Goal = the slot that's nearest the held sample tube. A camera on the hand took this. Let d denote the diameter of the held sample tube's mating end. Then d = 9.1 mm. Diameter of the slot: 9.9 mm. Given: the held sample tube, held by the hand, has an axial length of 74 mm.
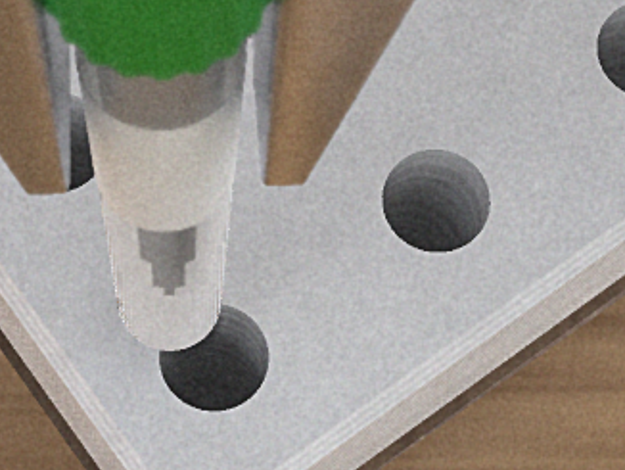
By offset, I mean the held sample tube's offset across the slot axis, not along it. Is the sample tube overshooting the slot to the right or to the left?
left
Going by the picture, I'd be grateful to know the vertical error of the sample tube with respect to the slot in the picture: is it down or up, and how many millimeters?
Up, 4 mm
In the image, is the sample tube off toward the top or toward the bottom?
Top
